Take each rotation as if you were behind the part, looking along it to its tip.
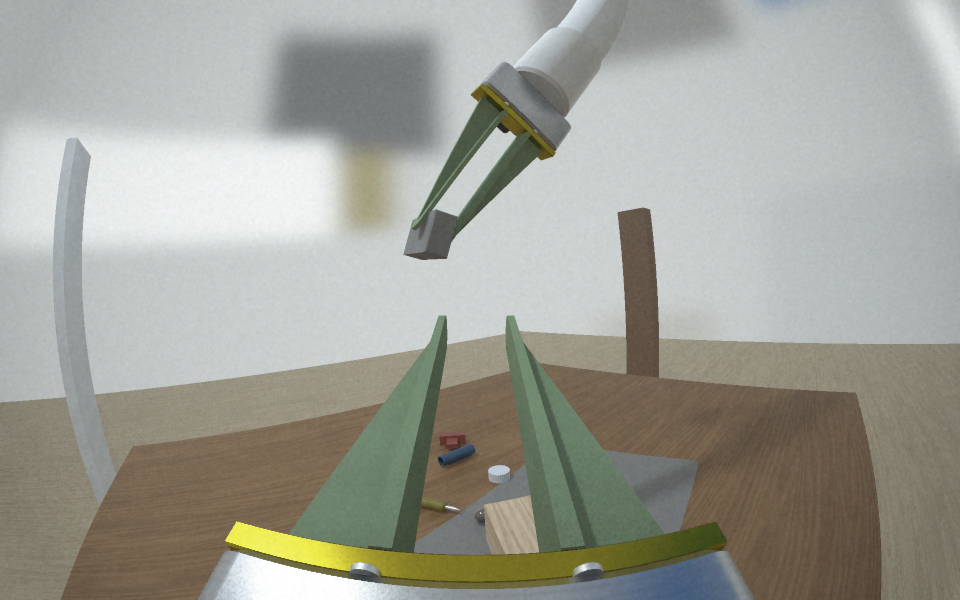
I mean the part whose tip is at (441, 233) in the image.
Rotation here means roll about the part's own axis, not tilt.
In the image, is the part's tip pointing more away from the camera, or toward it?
Toward
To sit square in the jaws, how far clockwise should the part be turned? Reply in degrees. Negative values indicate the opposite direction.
-20
